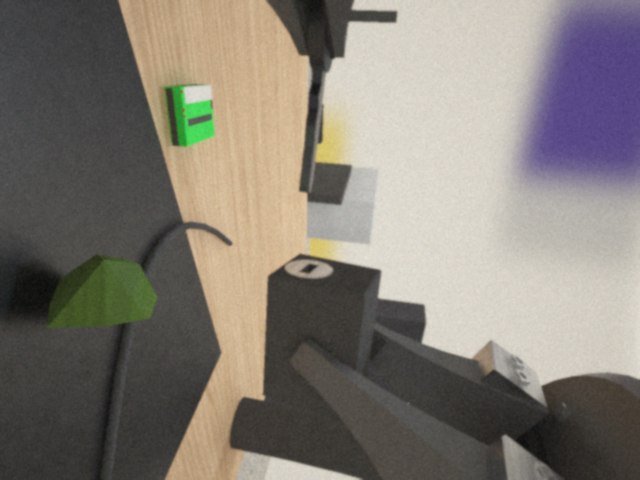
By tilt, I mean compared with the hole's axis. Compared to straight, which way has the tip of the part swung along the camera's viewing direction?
Toward the camera
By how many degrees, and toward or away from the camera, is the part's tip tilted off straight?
2.5 degrees, toward the camera.
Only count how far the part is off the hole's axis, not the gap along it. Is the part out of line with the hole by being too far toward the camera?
No
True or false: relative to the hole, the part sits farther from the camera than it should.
True
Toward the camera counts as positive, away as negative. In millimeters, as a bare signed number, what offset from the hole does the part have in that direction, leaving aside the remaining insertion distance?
-3.1
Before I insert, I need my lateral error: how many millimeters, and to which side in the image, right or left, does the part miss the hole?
2.7 mm, left
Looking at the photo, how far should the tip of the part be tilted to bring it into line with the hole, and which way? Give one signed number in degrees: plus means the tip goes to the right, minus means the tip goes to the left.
2.9°
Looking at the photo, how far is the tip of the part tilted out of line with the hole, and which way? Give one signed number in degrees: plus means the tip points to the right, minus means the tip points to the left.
-2.9°
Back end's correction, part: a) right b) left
b
